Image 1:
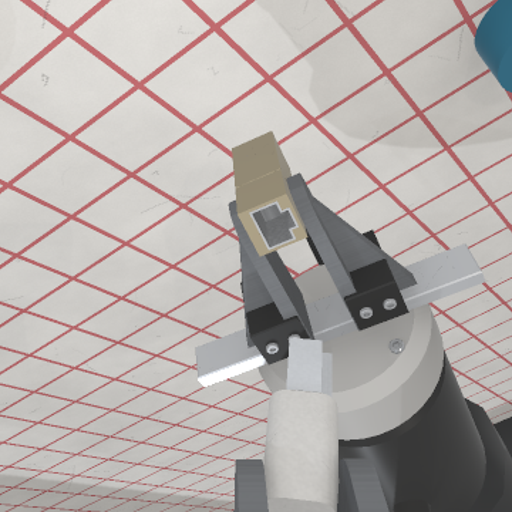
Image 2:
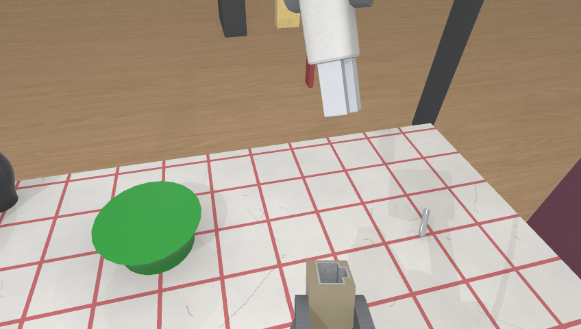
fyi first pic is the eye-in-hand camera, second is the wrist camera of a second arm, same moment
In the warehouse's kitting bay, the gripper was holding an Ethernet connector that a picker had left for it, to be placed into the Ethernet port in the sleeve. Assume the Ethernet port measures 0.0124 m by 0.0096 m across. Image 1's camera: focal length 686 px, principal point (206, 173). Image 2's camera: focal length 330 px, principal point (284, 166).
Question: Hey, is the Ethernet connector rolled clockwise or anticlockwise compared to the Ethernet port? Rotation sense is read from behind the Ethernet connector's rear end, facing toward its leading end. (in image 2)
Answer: Clockwise
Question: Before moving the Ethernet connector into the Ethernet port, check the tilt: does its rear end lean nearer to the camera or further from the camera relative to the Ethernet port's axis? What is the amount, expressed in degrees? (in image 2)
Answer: Nearer, 2.1 deg
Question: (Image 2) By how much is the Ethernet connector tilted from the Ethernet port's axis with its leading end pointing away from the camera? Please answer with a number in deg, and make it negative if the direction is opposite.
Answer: 2.1
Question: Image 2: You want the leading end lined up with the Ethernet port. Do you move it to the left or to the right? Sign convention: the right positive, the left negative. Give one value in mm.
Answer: -1.6
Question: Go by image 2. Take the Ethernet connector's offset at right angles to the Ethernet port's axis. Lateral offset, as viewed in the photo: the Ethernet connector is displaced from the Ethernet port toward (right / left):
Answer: Right
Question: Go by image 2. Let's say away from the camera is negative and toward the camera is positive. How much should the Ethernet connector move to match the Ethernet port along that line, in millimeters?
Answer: -1.2 mm
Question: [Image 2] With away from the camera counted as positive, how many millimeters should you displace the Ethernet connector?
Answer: 1.2 mm
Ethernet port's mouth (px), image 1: (272, 225)
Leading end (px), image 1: (304, 358)
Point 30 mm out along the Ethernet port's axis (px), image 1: (283, 287)
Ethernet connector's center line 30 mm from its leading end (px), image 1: (299, 485)
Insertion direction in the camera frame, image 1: [0.00, -0.43, 0.90]
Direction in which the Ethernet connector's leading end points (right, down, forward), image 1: [0.15, -0.50, 0.85]
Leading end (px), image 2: (341, 112)
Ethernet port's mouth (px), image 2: (329, 272)
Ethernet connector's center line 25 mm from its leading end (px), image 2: (329, 23)
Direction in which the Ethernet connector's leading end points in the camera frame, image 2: [0.17, 0.95, 0.26]
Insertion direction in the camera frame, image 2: [0.00, 0.97, 0.26]
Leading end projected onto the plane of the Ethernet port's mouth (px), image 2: (334, 274)
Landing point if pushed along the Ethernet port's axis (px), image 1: (279, 228)
